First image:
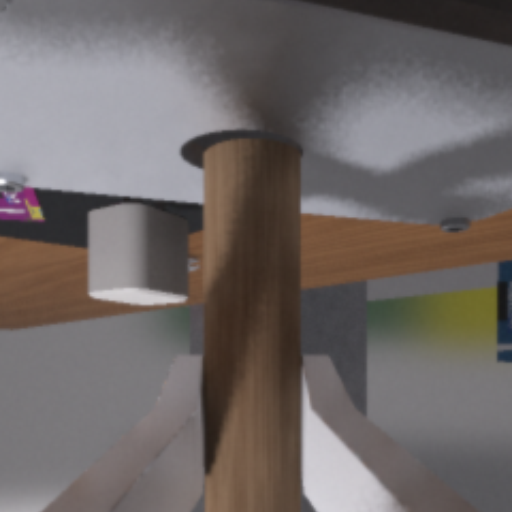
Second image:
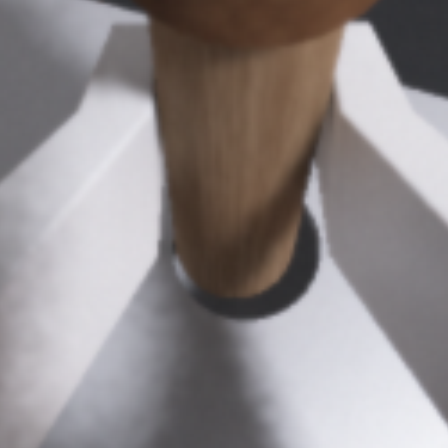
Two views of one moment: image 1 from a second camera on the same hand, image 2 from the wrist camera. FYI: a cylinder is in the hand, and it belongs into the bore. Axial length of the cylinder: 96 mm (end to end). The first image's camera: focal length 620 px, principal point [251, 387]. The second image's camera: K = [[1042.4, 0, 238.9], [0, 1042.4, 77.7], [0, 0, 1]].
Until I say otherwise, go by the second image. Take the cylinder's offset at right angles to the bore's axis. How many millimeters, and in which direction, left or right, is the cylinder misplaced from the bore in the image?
1.9 mm, left
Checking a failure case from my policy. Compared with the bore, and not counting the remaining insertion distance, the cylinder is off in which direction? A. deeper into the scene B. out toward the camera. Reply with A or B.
A
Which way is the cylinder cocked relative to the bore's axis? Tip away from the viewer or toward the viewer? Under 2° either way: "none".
none
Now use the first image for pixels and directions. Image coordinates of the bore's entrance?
[241, 154]
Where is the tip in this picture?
[252, 157]
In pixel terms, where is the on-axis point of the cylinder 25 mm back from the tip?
[252, 302]
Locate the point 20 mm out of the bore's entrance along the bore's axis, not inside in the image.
[241, 271]
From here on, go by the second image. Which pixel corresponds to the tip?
[234, 239]
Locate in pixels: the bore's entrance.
[246, 246]
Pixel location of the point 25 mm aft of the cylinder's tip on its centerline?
[237, 177]
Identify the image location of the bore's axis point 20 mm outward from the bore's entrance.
[251, 199]
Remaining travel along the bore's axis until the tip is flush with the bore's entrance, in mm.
0.2 mm
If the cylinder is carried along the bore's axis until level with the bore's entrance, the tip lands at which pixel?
[234, 239]
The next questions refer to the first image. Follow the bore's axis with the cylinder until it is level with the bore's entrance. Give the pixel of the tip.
[252, 156]
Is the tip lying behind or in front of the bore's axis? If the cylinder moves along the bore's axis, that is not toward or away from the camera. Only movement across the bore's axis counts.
behind
